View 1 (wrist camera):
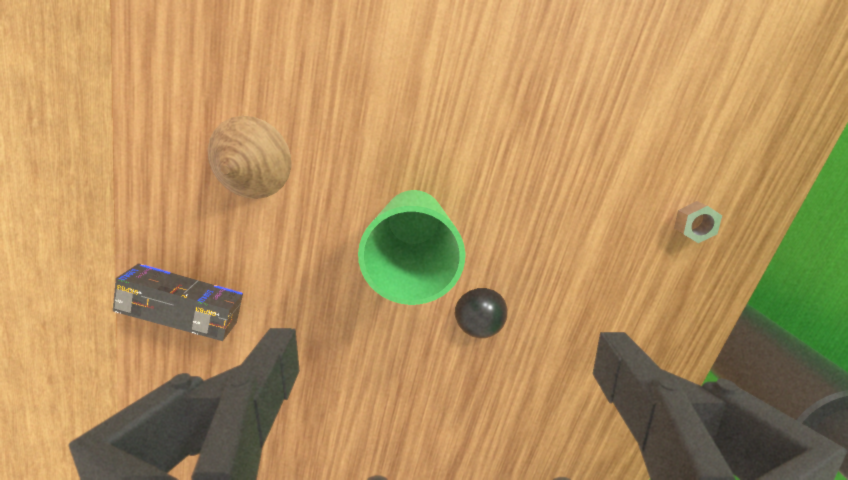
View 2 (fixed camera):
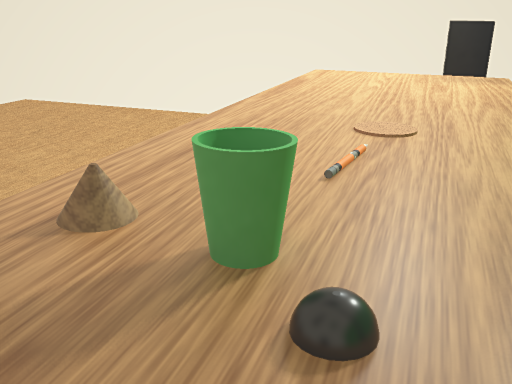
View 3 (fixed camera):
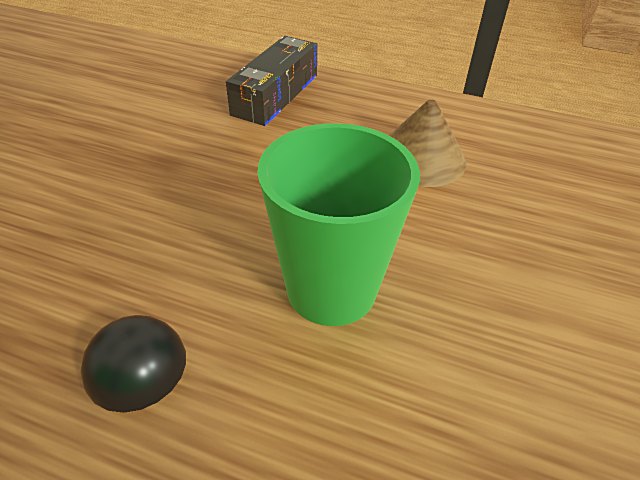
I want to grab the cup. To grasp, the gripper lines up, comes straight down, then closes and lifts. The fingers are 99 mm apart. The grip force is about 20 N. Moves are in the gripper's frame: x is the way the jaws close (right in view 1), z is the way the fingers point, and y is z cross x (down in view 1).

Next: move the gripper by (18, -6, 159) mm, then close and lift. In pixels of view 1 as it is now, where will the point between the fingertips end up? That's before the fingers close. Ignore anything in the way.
(460, 205)

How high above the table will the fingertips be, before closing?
39 mm

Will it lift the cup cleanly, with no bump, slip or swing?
No.
